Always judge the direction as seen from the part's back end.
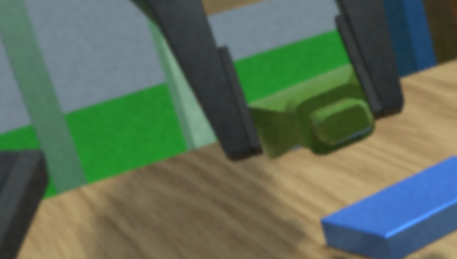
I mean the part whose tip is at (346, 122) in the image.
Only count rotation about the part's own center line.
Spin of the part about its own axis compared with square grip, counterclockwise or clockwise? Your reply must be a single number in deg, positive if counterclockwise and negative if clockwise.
-6
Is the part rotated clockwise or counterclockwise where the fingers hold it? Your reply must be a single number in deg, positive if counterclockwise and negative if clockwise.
-6
